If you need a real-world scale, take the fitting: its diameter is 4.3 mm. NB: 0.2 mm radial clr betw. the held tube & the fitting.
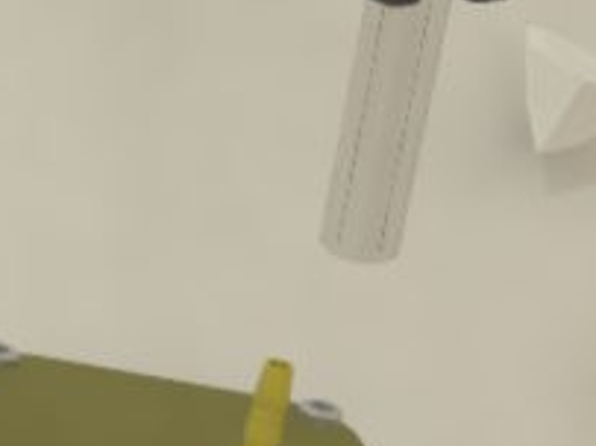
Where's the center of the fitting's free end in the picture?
(279, 364)
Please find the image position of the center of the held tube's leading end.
(358, 247)
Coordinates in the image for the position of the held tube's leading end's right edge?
(398, 254)
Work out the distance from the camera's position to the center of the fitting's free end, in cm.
28.2 cm
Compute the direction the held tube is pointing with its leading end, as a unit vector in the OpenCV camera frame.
[-0.08, 0.88, 0.47]
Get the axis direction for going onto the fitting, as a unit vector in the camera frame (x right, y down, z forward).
[-0.16, 0.92, 0.35]
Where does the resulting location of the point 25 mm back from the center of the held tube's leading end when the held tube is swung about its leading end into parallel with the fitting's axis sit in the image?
(413, 29)
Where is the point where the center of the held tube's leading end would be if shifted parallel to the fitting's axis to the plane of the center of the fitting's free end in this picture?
(324, 383)
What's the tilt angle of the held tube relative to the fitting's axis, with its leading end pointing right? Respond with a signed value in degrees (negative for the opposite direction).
+3
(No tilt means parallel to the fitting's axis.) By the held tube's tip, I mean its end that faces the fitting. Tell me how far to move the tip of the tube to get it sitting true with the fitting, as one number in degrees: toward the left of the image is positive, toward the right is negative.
3°
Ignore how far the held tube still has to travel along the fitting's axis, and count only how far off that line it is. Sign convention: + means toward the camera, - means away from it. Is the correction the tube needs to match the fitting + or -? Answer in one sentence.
The correction is -.
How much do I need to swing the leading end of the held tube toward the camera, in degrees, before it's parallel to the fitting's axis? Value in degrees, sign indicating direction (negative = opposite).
+8
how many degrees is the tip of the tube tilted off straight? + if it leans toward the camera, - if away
-8°
